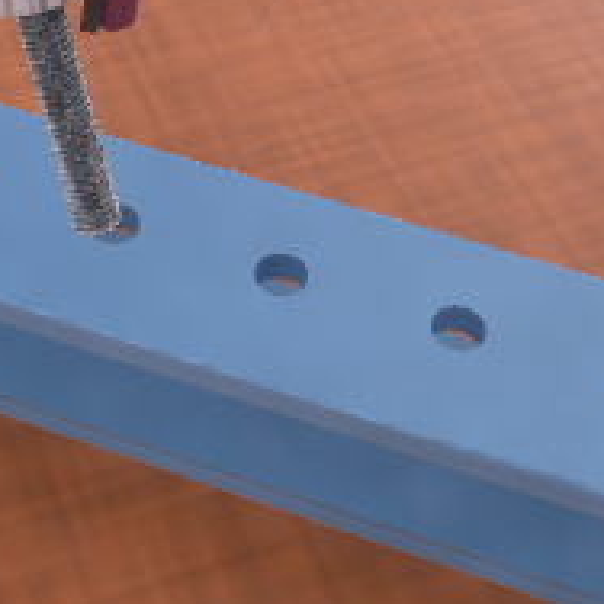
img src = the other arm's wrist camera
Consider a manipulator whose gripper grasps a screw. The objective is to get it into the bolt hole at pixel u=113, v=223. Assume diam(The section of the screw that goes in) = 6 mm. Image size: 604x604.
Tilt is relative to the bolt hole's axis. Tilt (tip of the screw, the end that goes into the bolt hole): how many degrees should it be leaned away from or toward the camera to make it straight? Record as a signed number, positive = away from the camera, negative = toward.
21.8°
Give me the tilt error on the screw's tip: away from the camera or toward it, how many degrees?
Toward the camera, 21.8°
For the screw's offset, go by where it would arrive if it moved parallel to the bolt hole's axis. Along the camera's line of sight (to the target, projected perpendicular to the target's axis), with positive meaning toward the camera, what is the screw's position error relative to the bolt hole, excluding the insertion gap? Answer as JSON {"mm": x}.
{"mm": 23.5}
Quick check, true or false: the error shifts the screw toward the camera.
True
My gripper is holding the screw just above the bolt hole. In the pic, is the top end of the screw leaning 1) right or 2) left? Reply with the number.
2
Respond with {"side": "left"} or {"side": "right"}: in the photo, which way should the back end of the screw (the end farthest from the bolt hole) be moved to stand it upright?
{"side": "right"}
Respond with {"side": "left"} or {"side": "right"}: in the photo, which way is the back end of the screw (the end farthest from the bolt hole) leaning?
{"side": "left"}
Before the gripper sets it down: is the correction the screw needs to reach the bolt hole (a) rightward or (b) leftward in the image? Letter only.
a
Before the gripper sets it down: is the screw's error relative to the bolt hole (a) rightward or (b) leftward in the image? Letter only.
b
